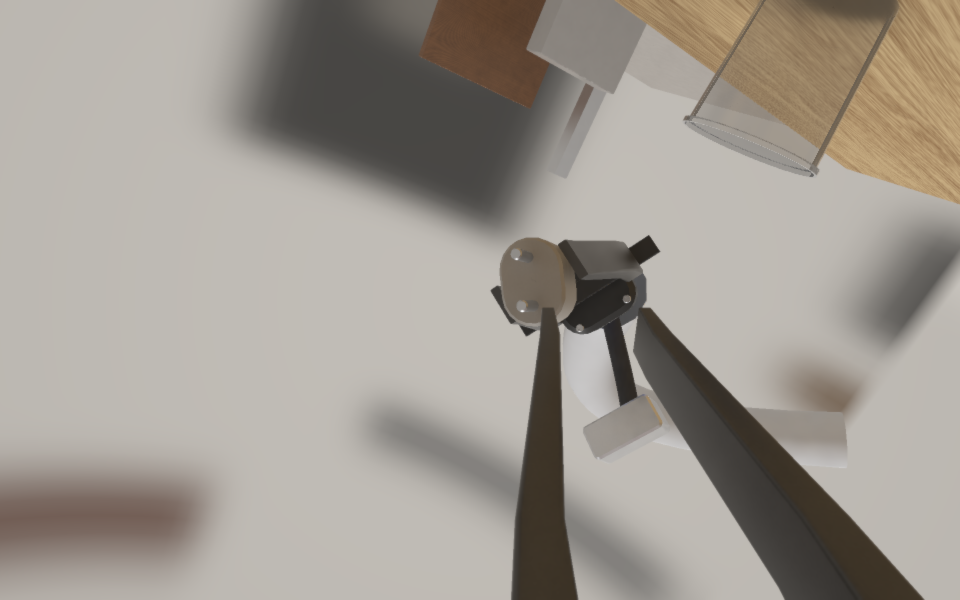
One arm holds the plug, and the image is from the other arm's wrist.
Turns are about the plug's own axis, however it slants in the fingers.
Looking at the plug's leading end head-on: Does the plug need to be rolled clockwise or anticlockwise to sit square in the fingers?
anticlockwise
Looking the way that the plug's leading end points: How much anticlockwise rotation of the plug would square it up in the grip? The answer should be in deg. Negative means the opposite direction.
-26
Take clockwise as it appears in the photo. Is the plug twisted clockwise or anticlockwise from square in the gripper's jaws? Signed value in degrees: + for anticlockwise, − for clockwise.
-26
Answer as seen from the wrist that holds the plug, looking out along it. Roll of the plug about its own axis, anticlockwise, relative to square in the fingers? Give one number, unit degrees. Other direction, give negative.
26
